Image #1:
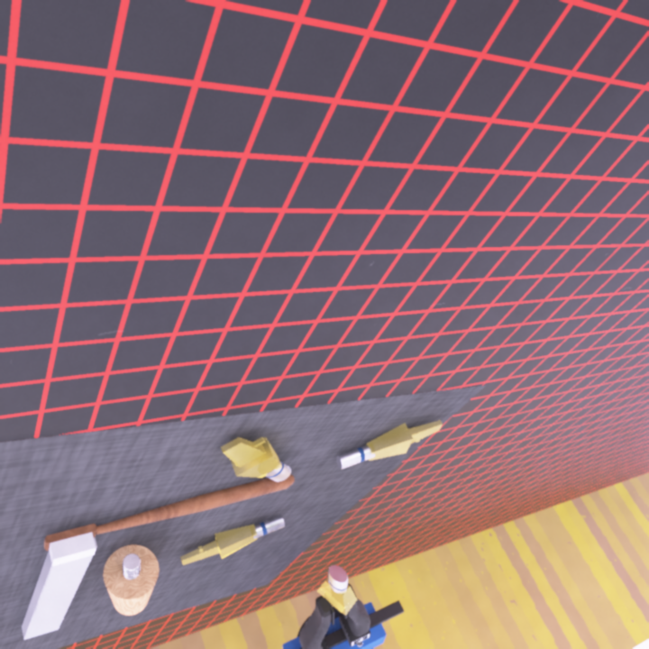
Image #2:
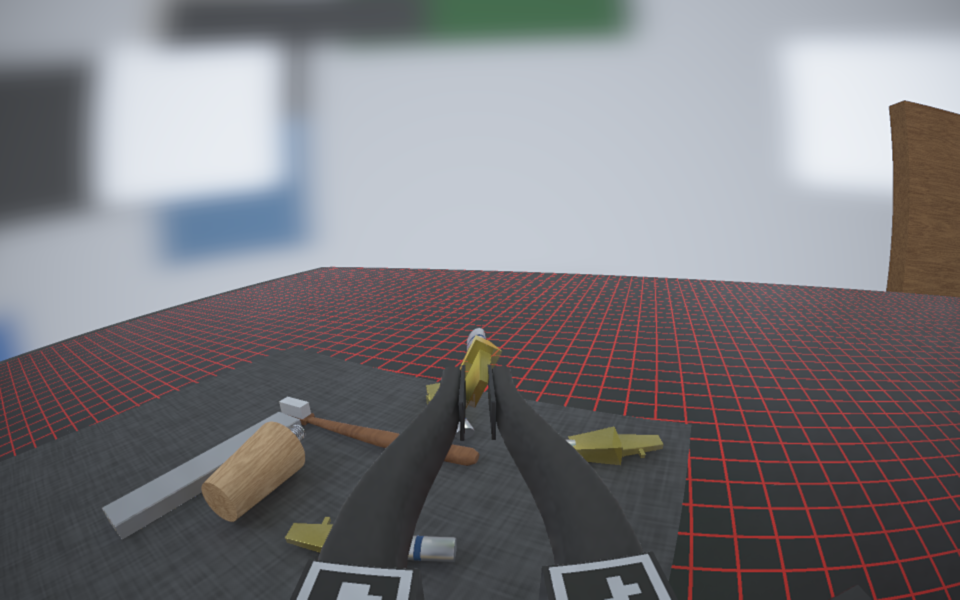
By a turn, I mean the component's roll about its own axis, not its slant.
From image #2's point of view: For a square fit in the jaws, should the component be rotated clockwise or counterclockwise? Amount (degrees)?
27° counterclockwise
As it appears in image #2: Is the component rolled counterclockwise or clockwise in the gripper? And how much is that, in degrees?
27° clockwise
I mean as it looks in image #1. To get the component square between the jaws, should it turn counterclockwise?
No
